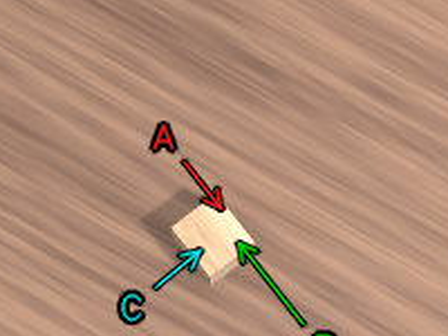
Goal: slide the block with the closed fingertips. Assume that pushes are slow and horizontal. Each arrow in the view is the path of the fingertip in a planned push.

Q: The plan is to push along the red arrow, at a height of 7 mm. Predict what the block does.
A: It slides, and turns clockwise by about 25° (seen from above).
